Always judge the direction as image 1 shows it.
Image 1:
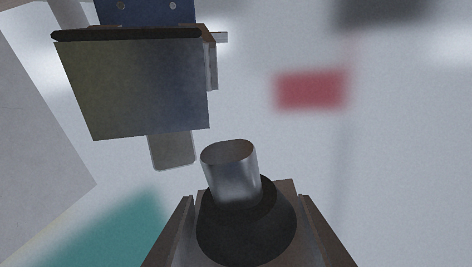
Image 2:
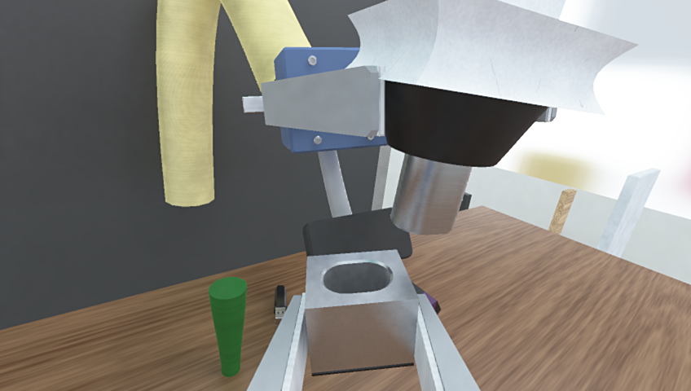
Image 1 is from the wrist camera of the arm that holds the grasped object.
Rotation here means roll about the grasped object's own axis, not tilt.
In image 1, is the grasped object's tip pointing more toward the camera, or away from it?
toward
